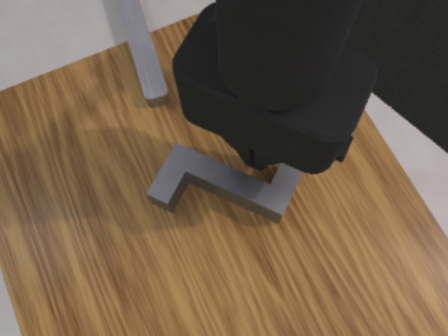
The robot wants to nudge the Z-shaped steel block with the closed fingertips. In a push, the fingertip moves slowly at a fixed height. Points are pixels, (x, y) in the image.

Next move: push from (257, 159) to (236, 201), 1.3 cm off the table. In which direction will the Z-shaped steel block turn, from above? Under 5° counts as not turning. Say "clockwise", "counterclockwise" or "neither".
clockwise
